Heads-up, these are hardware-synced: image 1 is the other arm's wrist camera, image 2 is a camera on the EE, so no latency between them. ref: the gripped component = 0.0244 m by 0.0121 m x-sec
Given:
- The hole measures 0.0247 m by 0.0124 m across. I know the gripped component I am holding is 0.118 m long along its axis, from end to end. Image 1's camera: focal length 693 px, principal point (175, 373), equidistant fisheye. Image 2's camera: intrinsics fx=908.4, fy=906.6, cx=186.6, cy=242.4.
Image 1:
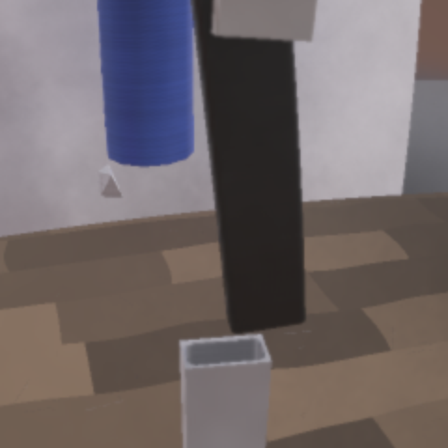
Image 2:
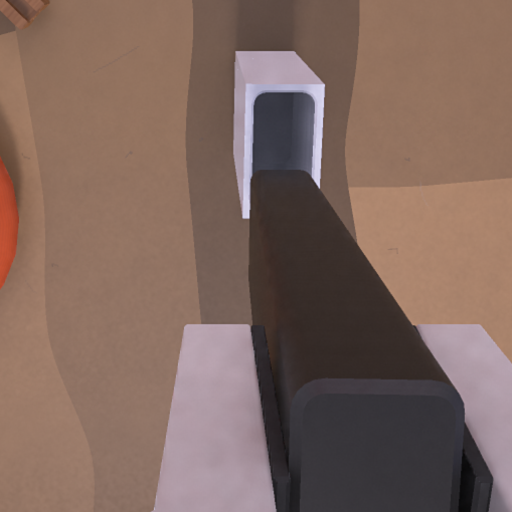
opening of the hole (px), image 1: (224, 350)
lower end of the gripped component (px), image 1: (266, 319)
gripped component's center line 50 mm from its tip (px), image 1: (256, 176)
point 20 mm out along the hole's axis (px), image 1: (225, 298)
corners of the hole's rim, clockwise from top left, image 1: (185, 343), (257, 337), (265, 358), (189, 365)
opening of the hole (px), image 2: (282, 152)
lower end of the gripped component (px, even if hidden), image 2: (279, 230)
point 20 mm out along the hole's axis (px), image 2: (291, 175)
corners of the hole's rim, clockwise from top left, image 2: (254, 92), (315, 93), (310, 211), (251, 210)
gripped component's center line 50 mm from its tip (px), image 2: (299, 296)
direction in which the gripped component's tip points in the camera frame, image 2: [0.04, -0.20, 0.98]
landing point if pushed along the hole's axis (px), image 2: (275, 214)
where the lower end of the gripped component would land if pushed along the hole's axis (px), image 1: (264, 349)
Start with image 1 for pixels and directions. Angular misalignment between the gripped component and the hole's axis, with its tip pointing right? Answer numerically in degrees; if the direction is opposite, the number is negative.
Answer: 5
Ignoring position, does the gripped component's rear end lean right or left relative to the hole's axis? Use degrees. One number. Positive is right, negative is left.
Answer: -5
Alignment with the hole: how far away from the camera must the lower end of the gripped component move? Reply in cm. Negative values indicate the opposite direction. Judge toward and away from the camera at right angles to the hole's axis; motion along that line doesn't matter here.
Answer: -0.17
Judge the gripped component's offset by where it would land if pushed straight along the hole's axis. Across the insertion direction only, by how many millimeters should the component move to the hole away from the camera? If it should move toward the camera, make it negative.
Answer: -1.7 mm
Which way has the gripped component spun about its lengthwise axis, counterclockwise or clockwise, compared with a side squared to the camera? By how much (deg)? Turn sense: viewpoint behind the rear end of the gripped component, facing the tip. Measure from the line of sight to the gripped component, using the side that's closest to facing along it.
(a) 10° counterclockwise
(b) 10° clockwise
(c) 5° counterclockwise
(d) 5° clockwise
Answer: a
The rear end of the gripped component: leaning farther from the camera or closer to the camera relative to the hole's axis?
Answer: closer
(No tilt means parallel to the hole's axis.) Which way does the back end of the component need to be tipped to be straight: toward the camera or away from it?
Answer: The back end needs to be tipped away from the camera.
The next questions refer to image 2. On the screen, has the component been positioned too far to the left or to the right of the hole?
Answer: It has been positioned too far to the left.
